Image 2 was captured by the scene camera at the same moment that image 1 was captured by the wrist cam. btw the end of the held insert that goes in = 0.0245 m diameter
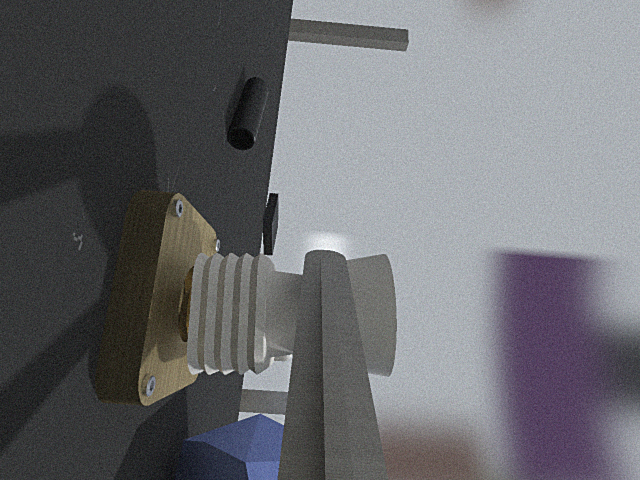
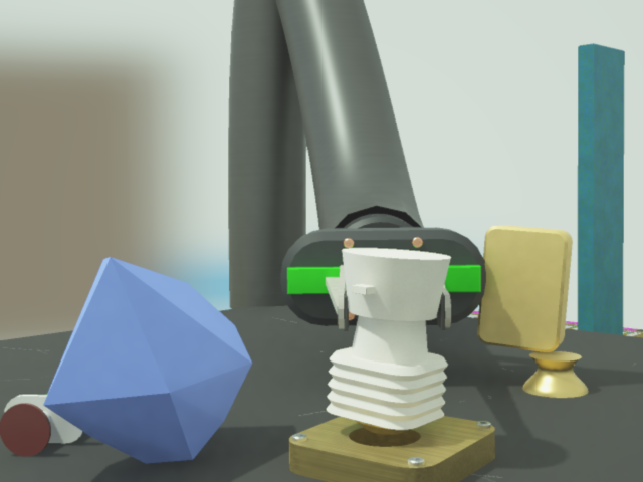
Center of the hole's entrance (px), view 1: (191, 303)
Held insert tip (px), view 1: (187, 312)
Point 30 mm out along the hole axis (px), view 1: (279, 309)
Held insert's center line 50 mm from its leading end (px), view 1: (340, 313)
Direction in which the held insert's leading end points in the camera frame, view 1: [-1.00, -0.01, -0.01]
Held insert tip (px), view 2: (384, 428)
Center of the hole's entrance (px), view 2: (384, 435)
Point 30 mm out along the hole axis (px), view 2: (383, 352)
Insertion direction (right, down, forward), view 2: [0.02, 1.00, 0.06]
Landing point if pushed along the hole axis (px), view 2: (384, 430)
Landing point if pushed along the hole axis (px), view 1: (185, 312)
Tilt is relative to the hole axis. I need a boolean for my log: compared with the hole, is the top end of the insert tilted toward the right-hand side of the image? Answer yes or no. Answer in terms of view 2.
yes
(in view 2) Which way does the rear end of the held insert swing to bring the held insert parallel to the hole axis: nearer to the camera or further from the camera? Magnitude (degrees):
Further, 0.2°
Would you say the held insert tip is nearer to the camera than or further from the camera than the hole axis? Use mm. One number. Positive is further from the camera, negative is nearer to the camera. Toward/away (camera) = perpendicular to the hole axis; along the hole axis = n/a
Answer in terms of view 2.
6.3
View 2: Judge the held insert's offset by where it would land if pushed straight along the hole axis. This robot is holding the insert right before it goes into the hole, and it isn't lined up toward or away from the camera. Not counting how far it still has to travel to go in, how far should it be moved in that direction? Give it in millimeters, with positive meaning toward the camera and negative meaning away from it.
+6.3 mm
